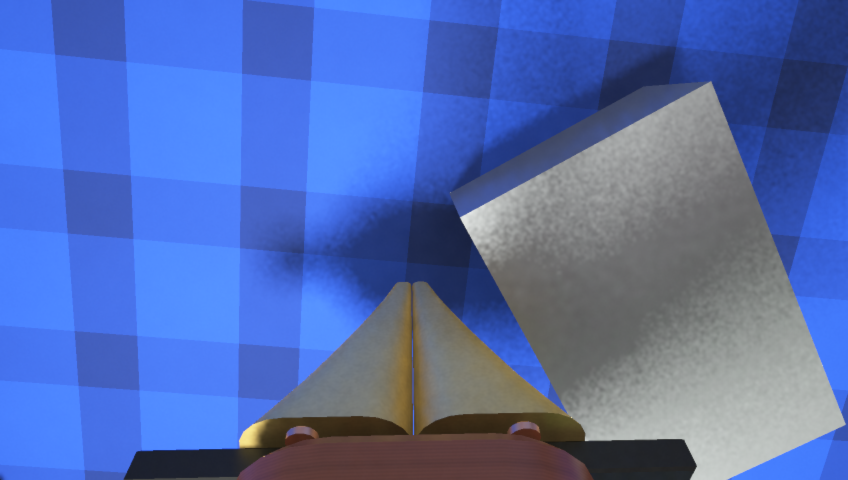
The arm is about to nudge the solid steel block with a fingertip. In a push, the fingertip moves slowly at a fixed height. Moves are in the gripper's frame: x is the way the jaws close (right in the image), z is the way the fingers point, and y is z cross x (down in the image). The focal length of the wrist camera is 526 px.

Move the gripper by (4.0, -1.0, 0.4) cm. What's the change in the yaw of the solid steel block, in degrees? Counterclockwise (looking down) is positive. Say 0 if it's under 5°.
-19

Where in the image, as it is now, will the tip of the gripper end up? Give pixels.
(576, 252)

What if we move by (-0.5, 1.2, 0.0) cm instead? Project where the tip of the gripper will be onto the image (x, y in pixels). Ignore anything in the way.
(392, 333)

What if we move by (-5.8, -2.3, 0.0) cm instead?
(142, 220)

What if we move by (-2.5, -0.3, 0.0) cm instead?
(309, 288)
